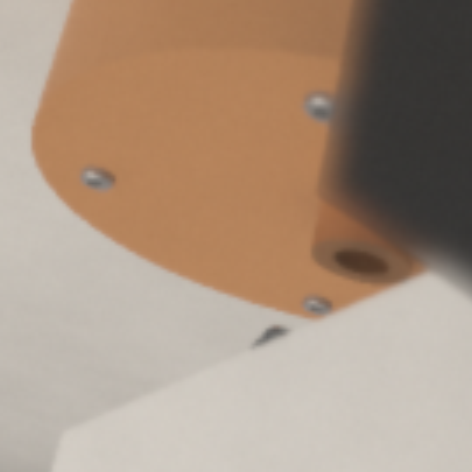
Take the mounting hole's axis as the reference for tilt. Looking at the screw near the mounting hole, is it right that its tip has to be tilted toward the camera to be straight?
Yes

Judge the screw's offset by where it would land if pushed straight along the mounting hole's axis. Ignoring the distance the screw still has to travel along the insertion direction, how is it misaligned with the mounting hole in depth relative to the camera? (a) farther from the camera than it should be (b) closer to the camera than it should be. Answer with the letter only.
b

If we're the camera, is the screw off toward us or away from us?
toward us

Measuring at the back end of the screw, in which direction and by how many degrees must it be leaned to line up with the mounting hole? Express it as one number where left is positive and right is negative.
-22°

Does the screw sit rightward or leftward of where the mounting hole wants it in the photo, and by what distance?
Leftward, 5.6 mm
